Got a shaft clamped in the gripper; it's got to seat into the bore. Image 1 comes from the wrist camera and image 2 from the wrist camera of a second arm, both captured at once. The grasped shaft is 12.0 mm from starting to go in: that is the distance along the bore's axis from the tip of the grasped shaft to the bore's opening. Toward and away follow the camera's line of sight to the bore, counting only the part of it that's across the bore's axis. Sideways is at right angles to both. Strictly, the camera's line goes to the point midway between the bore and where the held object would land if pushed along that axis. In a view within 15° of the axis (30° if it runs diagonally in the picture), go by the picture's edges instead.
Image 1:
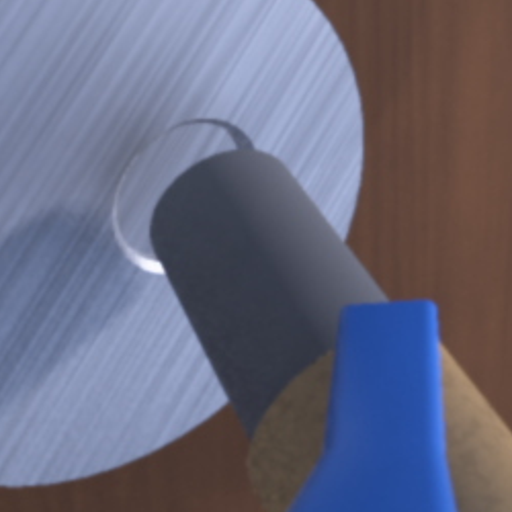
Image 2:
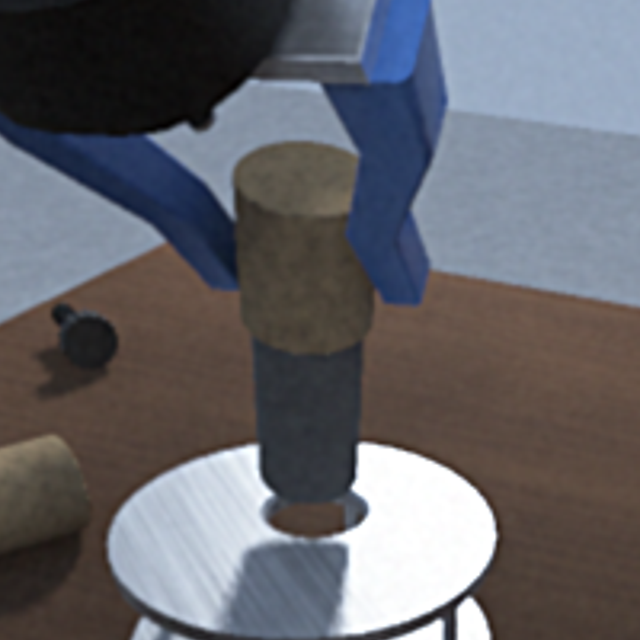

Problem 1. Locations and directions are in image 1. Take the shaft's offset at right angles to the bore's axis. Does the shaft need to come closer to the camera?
No.

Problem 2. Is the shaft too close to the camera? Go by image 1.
Yes.

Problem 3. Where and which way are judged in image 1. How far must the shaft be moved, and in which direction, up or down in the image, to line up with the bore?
1 mm down

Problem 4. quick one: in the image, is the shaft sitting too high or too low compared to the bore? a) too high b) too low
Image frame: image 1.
a

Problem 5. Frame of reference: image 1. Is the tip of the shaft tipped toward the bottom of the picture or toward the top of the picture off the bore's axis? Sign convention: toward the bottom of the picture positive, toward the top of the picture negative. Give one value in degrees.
-14

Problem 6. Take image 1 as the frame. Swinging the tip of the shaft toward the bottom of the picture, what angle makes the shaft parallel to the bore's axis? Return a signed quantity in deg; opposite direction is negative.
14
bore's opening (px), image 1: (190, 196)
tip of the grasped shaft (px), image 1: (225, 214)
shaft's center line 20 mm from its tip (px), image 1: (269, 284)
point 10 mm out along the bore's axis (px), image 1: (218, 217)
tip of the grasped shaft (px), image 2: (309, 470)
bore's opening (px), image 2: (316, 509)
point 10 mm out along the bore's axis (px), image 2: (314, 478)
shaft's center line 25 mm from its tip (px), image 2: (308, 396)
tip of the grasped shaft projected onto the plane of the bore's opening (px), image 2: (311, 508)
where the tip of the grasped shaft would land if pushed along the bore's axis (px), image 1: (191, 188)
